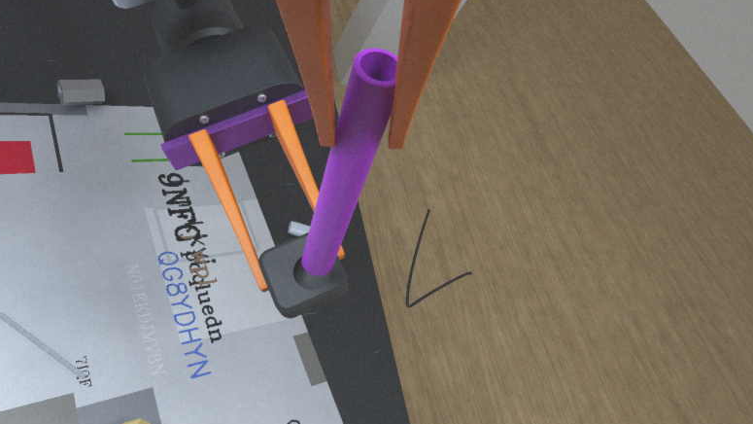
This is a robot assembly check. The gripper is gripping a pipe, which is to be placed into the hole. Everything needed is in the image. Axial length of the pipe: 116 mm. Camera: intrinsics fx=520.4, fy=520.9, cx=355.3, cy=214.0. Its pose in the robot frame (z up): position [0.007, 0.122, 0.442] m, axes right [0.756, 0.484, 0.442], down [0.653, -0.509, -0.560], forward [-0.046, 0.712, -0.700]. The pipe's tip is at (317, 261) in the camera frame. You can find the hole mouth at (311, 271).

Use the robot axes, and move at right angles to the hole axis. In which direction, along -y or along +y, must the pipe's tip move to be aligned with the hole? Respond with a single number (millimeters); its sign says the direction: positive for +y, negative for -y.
-2.7
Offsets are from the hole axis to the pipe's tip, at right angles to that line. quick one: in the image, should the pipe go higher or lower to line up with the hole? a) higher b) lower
b
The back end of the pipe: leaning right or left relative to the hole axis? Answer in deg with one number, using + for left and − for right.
-11
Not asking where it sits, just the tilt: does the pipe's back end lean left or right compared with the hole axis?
Right
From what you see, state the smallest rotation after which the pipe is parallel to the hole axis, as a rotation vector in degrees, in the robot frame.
[15, -3, 2]
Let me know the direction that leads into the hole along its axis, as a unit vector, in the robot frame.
[0.18, 0.48, -0.86]
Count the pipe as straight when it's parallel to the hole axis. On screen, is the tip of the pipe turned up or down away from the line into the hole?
down
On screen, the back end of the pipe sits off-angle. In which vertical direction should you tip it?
Down
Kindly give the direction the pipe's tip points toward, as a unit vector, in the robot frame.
[0.14, 0.23, -0.96]
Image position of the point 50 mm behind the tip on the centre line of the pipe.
(336, 201)
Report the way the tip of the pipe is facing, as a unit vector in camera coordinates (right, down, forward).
[-0.20, 0.51, 0.83]
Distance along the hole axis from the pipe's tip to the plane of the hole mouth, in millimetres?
Unclear when looking along the axis: about 0 to 23 mm. A side view would help.
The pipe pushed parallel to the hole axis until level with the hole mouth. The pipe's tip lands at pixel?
(319, 268)
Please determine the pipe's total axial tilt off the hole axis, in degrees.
16°
